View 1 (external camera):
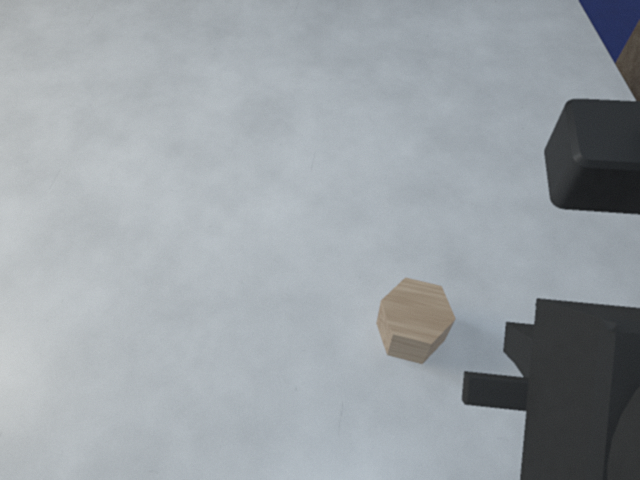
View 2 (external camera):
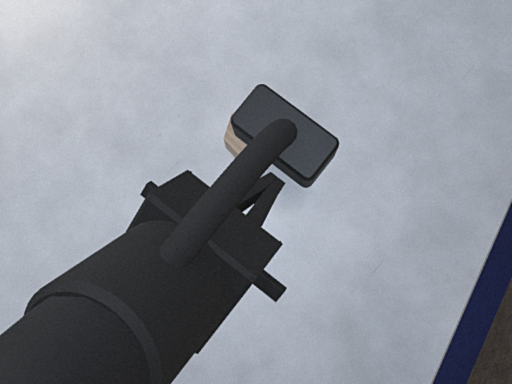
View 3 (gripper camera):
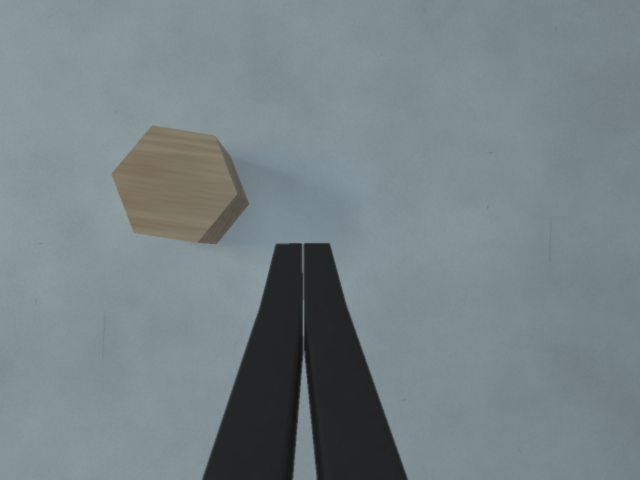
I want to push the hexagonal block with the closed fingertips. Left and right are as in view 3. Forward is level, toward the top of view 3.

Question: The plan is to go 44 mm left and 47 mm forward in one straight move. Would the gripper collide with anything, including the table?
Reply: No.
